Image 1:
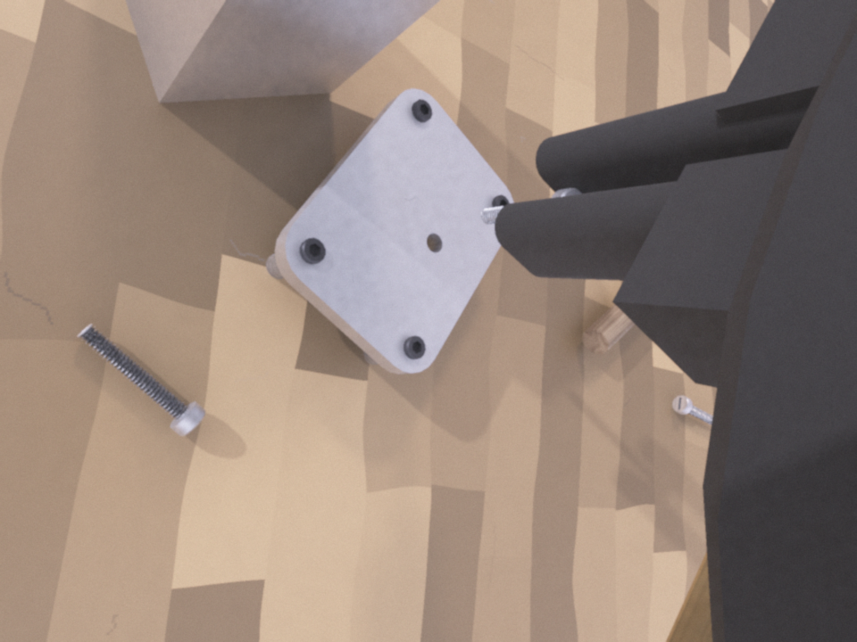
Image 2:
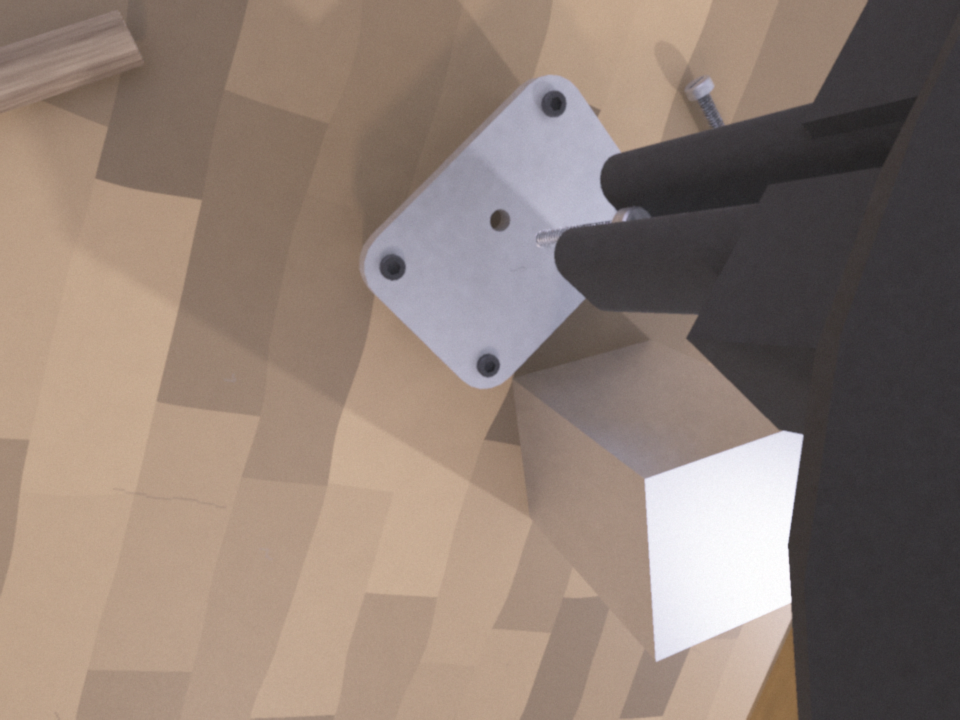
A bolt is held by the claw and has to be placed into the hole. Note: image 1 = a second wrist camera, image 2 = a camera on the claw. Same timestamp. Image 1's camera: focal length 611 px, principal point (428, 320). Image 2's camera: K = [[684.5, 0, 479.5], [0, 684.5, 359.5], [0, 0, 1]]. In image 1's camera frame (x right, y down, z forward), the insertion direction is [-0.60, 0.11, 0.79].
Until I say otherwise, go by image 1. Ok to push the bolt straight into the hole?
No. Tilt the bolt's tail end 8° up in the image and 11° farther from the camera, pivoting on its tip. Shift the bolt 1.5 mm down in the image. Then guide it straight in.
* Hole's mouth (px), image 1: (434, 243)
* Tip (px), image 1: (486, 216)
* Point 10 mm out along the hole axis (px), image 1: (466, 231)
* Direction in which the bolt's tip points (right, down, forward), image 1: [-0.50, -0.09, 0.86]
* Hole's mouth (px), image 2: (500, 220)
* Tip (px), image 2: (541, 239)
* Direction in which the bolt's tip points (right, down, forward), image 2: [-0.50, -0.09, 0.86]
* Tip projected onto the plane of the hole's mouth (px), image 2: (502, 228)
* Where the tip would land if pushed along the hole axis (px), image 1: (431, 236)
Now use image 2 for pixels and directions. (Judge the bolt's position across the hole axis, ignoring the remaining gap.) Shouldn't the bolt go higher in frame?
Yes
